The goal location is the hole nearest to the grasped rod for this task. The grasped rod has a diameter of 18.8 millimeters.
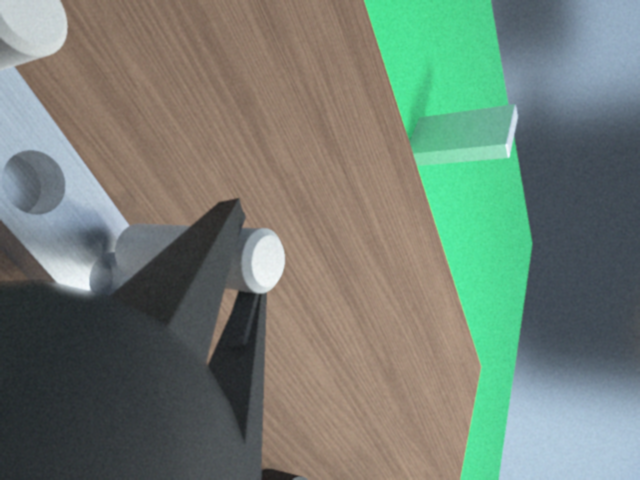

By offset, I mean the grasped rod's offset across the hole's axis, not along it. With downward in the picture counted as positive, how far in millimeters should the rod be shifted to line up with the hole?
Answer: +10.4 mm
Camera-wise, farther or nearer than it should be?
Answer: Farther
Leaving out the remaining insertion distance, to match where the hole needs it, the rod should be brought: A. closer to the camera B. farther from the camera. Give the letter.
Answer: A
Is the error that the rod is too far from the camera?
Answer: Yes
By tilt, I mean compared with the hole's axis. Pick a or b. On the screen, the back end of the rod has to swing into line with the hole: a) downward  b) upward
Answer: b
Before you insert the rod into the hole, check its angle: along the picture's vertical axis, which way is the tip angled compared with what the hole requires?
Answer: Up
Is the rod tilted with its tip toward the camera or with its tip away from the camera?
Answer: It's tilted 2° with its tip away from the camera.
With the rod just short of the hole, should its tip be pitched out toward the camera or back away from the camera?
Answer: Out toward the camera
